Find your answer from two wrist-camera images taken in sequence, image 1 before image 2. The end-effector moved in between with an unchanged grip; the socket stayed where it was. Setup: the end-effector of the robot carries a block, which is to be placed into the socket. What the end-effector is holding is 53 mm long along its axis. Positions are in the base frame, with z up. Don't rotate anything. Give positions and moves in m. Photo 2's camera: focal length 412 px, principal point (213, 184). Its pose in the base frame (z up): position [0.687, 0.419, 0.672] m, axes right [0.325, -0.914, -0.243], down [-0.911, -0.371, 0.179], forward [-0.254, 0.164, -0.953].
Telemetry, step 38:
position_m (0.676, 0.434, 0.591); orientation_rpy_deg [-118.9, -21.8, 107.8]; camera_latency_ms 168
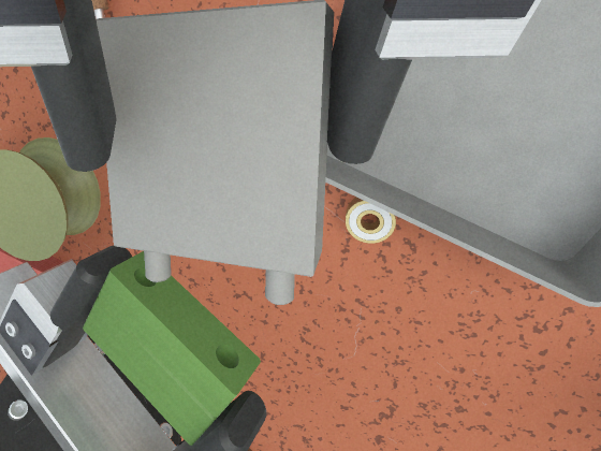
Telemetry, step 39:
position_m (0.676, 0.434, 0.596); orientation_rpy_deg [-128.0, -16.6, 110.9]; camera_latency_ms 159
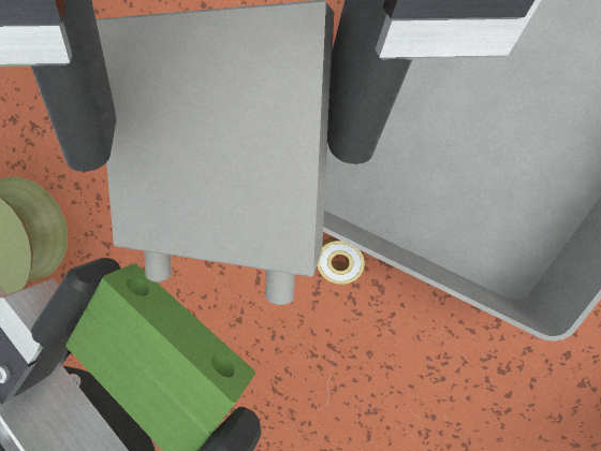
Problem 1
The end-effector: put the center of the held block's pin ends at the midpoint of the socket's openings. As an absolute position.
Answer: (0.660, 0.439, 0.590)
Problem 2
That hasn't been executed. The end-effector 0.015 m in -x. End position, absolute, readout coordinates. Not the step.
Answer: (0.661, 0.434, 0.596)
